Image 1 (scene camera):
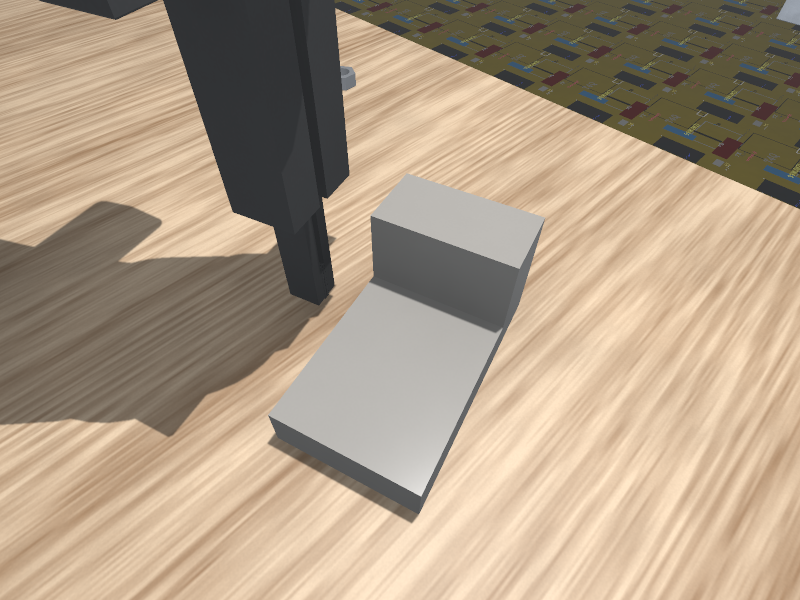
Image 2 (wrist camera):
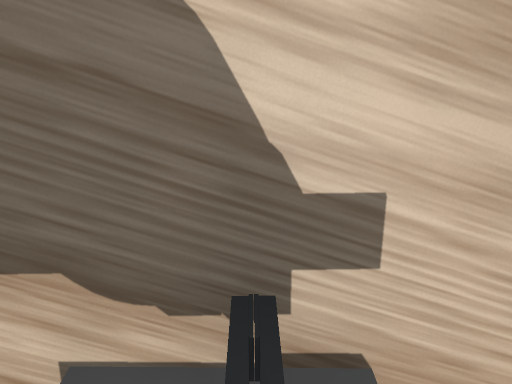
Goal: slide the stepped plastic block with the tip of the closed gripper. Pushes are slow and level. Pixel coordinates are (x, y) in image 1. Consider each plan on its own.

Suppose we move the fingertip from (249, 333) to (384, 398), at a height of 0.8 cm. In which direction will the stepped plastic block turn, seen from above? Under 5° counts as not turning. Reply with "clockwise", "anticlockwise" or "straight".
anticlockwise

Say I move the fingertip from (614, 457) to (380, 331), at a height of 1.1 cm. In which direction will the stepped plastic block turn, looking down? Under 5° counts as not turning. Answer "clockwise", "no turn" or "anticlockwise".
clockwise

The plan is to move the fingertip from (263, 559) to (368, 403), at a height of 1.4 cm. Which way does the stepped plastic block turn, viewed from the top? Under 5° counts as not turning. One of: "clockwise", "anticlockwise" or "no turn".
no turn

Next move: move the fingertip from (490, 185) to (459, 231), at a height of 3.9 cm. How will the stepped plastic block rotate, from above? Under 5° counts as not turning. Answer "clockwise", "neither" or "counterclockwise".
neither

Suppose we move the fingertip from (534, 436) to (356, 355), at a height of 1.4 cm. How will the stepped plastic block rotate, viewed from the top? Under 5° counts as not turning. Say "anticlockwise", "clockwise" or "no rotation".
clockwise

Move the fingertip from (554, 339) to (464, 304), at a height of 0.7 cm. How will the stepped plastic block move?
It slides, and turns counterclockwise by about 20° (seen from above).
